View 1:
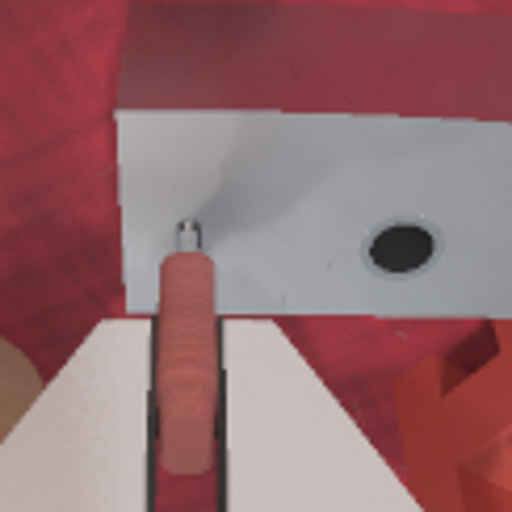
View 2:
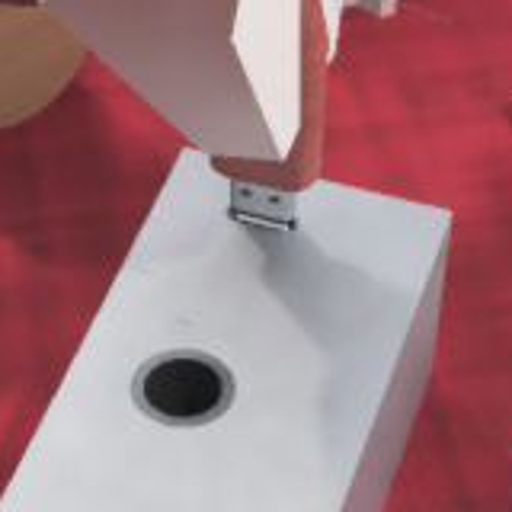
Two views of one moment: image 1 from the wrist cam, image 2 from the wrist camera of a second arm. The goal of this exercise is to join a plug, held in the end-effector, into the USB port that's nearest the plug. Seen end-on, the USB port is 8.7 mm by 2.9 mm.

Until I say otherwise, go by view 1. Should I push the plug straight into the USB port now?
Yes. It's lined up and straight, so push it straight in.
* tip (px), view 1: [187, 251]
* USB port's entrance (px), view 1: [187, 245]
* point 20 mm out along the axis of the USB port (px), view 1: [187, 352]
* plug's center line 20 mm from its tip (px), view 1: [187, 360]
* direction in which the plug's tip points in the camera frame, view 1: [-0.01, -0.76, 0.65]
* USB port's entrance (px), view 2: [262, 217]
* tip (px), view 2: [262, 209]
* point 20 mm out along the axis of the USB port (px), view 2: [267, 93]
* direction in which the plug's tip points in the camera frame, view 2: [-0.02, 0.69, 0.73]
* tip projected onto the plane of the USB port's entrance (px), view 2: [262, 217]
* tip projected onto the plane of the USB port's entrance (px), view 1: [187, 245]
